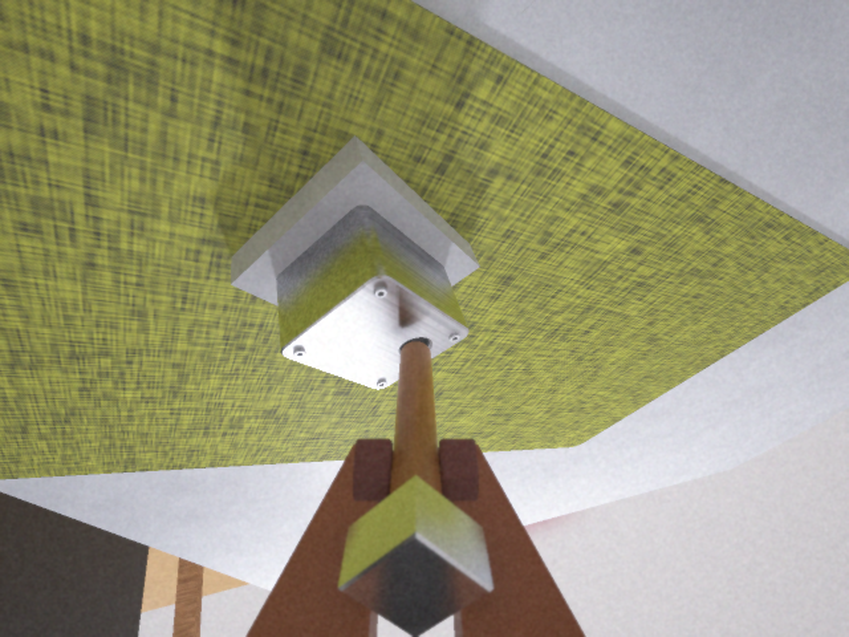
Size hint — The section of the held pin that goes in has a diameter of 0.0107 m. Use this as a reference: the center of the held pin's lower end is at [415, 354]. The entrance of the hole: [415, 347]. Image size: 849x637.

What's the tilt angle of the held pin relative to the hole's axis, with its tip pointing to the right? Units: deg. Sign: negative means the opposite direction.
+7
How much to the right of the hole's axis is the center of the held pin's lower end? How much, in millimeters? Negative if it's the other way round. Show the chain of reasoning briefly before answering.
Tip at [415, 354], hole at [415, 347]
Gap along the axis ≈ 5.5 mm
Pushed straight in, it lands at [412, 341]
Its miss has a component of 1.8 px to the left
Scale that way ≈ 2.78 px/mm
Offset = 1.8 / 2.78 = 0.6 mm
Answer: -0.6
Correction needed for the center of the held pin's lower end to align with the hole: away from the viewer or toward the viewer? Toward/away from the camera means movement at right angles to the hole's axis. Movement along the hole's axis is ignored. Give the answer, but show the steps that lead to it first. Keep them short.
Tip at [415, 354], hole at [415, 347]
Gap along the axis ≈ 5.5 mm
Pushed straight in, it lands at [412, 341]
Its miss has a component of 7.1 px toward the viewer
Scale that way ≈ 1.5 px/mm
Offset = 7.1 / 1.5 = 4.7 mm
Answer: Away
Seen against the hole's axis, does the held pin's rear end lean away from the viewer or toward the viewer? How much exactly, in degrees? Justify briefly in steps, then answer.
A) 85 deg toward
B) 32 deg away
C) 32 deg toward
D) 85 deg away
If it were straight, the held pin would be seen about 59° from end-on
It's seen about 27° from end-on
Its rear end leans 59 - 27 = 32° toward the viewer, so its tip points away from the viewer
Answer: C
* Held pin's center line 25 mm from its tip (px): [415, 393]
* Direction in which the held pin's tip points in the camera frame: [0.00, -0.38, 0.92]
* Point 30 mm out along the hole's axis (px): [437, 423]
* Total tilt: 33 deg
